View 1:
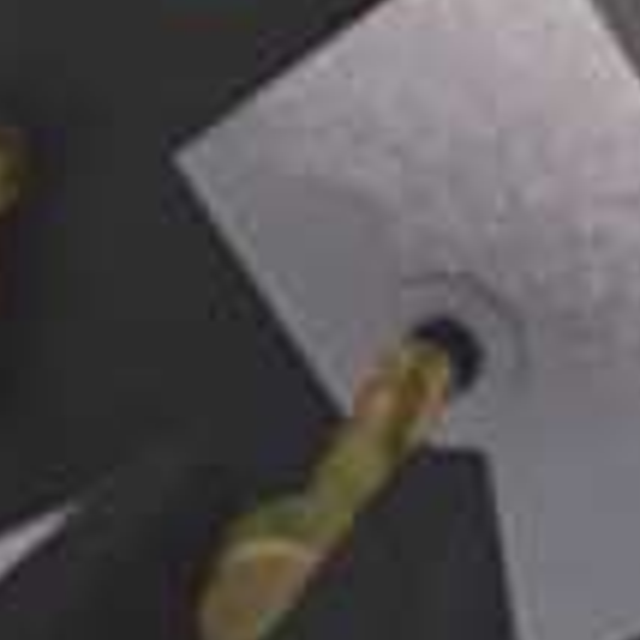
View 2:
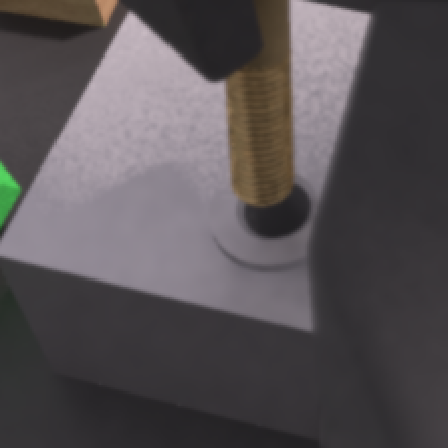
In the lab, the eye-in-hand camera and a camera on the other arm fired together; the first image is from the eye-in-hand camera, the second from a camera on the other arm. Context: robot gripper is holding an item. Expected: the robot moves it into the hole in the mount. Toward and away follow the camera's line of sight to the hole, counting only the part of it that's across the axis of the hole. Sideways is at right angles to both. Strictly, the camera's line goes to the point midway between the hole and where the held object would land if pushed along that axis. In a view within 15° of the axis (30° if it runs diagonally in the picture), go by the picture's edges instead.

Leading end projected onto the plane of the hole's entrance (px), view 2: [269, 206]
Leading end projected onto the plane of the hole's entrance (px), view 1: [433, 353]
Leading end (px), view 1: [415, 375]
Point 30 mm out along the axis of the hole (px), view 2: [241, 68]
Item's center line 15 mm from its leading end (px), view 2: [259, 104]
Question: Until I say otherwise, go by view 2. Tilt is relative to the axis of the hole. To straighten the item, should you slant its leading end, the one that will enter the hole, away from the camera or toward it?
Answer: away
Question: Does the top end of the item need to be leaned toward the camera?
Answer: Yes
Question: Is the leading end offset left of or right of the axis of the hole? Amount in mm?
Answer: 0.9 mm left
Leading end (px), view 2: [262, 182]
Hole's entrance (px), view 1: [440, 359]
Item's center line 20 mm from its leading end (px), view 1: [372, 460]
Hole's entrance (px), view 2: [276, 205]
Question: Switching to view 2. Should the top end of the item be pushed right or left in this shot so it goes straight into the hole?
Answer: Left.
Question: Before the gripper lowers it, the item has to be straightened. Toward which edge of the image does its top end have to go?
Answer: Left
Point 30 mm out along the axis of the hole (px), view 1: [332, 490]
